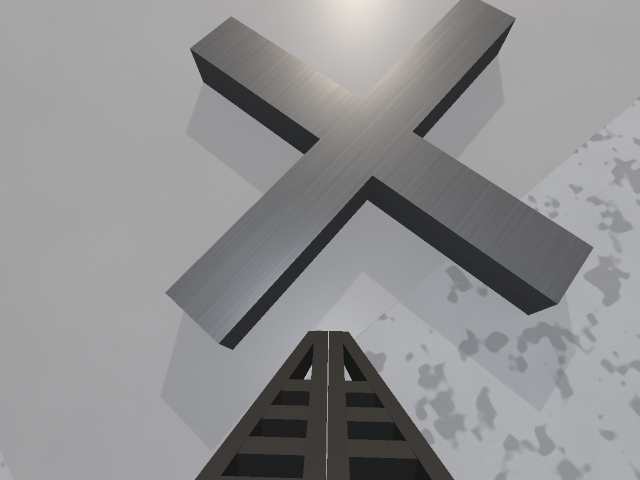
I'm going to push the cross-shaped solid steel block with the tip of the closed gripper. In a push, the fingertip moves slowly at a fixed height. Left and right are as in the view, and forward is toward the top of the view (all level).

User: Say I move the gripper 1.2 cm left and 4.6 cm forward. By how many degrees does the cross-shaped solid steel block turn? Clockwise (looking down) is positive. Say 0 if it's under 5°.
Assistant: 19

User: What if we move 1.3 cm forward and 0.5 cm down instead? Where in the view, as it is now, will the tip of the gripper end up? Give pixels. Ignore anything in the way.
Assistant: (328, 294)

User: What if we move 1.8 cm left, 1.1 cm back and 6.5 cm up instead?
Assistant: (131, 371)

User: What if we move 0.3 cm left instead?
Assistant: (317, 339)
